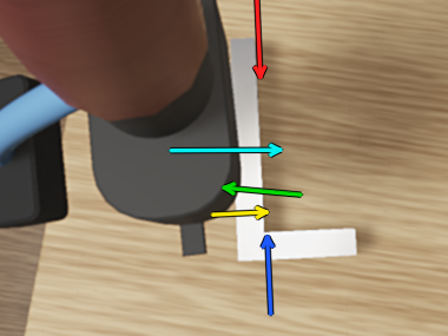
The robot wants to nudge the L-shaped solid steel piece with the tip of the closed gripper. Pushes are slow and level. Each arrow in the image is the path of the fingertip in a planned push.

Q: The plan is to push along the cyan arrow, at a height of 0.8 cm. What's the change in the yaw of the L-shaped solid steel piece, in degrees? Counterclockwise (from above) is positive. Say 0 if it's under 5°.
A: -16
